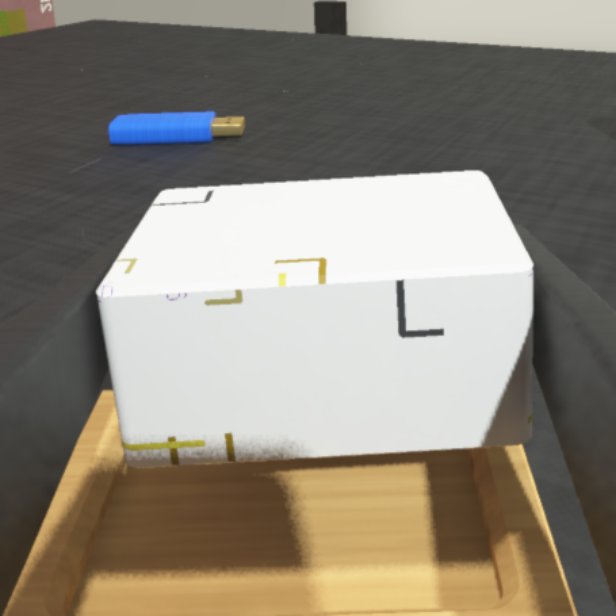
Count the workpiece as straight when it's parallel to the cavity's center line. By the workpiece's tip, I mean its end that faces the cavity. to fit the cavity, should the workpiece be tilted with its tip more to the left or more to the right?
left

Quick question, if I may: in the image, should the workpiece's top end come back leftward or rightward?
It should come back 2° rightward.

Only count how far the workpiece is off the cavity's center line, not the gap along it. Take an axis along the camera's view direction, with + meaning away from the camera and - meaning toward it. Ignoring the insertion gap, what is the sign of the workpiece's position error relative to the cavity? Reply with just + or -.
+

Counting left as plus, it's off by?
-6.7 mm

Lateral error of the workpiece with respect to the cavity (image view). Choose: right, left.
Right
